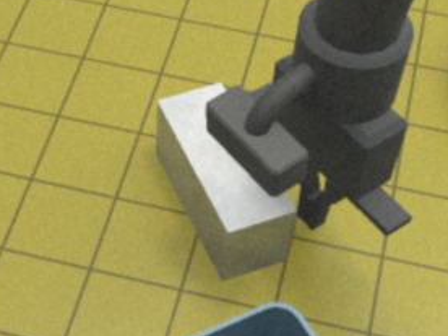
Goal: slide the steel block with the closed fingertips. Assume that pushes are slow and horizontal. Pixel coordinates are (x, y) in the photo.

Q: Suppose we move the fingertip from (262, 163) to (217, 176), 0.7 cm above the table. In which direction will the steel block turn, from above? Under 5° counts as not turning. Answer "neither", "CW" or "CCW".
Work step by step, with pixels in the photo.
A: In the photo, it goes mostly left.
The center of mass is at (221, 180). Projected to the push's height, it's at (219, 199).
The push's line passes above the center of mass.
Pushing left, above the center of mass, turns it counterclockwise.
Answer: CCW
